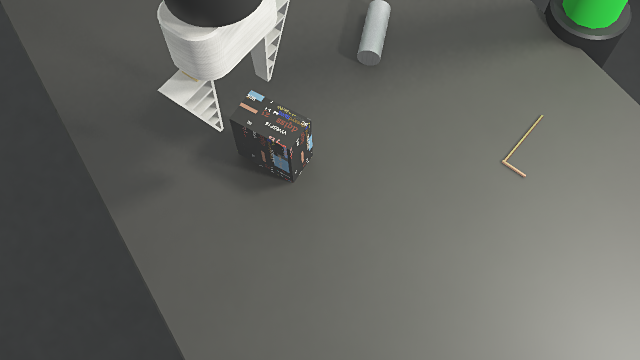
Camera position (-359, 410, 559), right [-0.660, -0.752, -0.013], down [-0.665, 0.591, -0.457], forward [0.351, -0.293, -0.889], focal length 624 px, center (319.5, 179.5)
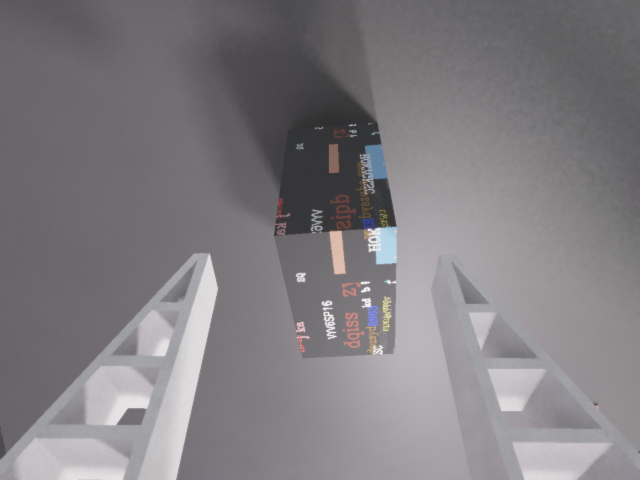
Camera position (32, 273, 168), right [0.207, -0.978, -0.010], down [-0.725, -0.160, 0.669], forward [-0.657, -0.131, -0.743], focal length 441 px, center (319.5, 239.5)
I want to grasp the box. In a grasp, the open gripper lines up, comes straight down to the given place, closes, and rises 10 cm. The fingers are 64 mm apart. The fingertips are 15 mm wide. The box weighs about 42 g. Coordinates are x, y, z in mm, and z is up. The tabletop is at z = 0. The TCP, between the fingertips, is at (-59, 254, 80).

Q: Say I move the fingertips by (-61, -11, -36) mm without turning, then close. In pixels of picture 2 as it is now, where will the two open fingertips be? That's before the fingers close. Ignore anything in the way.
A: (246, 310) and (390, 311)

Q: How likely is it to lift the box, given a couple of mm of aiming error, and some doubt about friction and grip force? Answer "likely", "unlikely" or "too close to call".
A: too close to call

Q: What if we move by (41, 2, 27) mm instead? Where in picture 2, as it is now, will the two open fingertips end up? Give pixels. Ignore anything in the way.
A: (183, 225) and (536, 227)

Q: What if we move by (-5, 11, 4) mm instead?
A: (172, 286) and (396, 287)
